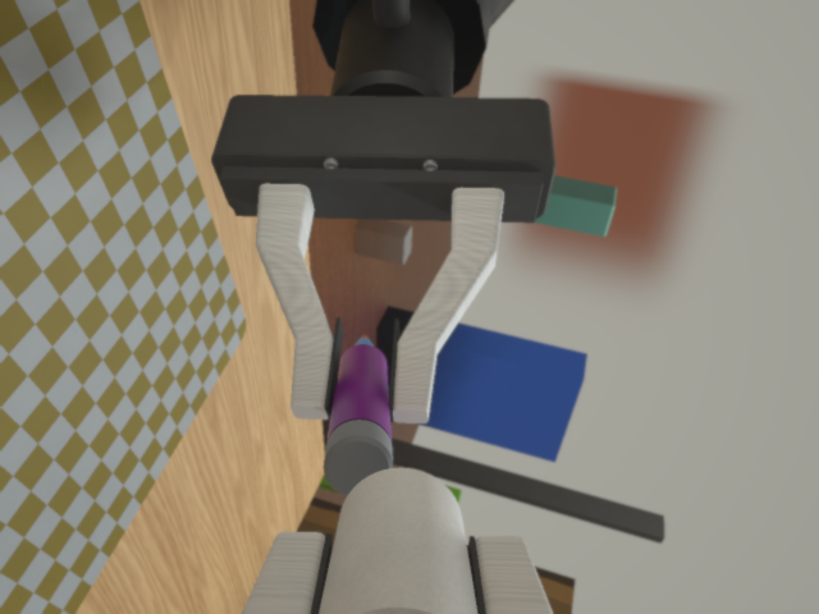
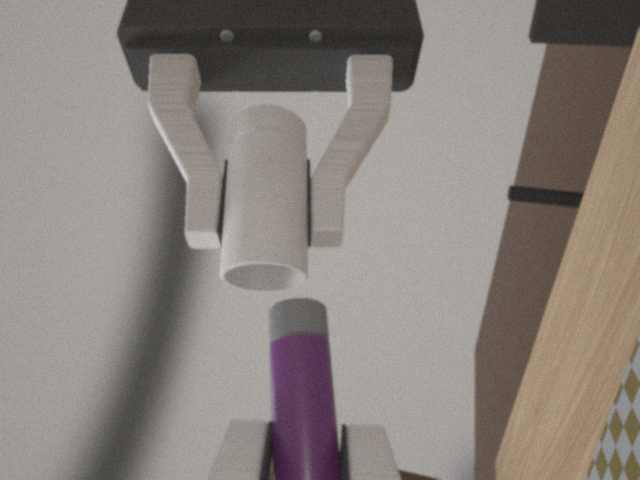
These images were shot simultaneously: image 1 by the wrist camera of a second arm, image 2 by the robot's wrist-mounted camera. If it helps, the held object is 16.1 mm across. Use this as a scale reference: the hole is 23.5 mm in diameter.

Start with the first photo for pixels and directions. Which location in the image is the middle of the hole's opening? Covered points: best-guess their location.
(400, 524)
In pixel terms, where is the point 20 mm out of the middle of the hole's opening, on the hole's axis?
(401, 481)
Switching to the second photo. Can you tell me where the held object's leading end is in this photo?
(297, 307)
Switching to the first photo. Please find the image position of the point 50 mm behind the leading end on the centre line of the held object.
(362, 387)
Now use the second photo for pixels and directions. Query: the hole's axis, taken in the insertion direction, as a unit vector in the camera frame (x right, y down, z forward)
[-0.02, -0.91, 0.42]
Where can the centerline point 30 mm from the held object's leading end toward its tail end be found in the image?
(304, 421)
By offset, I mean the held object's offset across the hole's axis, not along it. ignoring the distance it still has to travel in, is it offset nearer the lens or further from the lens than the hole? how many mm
nearer the lens, 7.6 mm
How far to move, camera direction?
7.6 mm away from the camera.
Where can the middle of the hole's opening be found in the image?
(264, 278)
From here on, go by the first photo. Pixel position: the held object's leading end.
(358, 469)
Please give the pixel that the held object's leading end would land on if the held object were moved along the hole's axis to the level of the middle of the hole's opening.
(353, 492)
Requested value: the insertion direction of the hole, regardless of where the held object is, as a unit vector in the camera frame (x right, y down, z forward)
[0.00, 0.18, -0.98]
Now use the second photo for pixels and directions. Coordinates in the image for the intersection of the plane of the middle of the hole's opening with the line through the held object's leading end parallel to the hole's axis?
(297, 269)
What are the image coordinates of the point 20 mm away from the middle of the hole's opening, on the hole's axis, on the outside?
(262, 345)
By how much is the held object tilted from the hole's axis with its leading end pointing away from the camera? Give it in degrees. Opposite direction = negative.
+4
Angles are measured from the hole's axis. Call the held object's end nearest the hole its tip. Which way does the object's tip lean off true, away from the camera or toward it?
Away
